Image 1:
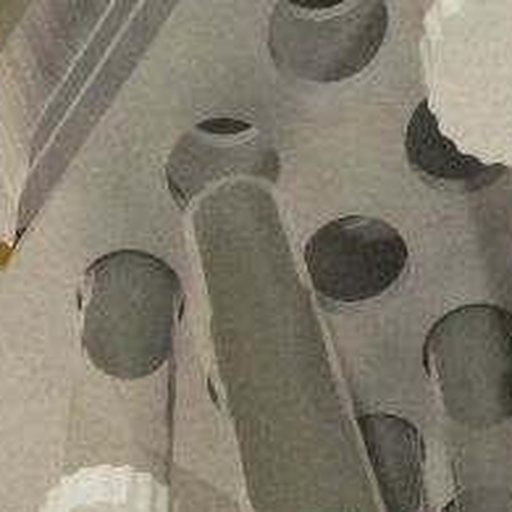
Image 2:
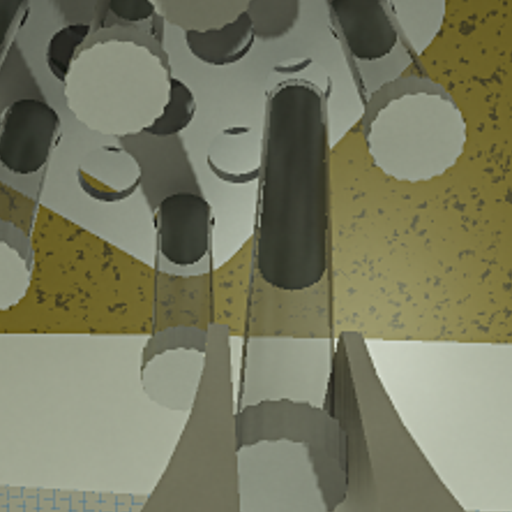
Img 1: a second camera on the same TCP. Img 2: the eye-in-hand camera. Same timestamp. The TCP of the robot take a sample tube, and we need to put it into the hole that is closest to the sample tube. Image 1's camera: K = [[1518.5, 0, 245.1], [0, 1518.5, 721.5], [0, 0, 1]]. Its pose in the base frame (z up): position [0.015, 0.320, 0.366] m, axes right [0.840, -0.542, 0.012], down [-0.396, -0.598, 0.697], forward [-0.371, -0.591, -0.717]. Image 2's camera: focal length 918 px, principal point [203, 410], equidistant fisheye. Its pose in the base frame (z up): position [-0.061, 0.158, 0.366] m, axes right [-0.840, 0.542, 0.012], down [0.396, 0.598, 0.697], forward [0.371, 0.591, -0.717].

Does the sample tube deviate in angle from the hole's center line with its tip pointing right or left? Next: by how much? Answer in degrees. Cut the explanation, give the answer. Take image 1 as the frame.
6 deg left
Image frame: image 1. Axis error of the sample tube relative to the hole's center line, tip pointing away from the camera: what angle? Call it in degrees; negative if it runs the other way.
1
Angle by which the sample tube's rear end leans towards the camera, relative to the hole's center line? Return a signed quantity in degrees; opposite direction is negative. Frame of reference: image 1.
1
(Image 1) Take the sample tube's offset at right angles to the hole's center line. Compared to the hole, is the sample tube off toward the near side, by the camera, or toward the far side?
Toward the far side, 1 mm.
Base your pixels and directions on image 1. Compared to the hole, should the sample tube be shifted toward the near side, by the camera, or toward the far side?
Toward the near side, 1 mm.
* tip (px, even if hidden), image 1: [236, 220]
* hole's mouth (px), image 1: [223, 175]
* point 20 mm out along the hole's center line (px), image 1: [224, 245]
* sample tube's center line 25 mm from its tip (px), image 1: [260, 314]
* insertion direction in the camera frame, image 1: [-0.01, -0.70, 0.72]
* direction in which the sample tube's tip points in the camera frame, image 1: [-0.12, -0.68, 0.72]
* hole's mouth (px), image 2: [298, 87]
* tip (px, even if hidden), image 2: [296, 105]
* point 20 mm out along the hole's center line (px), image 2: [307, 125]
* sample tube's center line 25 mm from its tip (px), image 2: [295, 160]
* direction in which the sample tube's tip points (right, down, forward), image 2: [0.10, -0.71, 0.70]
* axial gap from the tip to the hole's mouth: 11 mm
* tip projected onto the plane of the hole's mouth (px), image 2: [291, 84]
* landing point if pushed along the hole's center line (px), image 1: [235, 181]
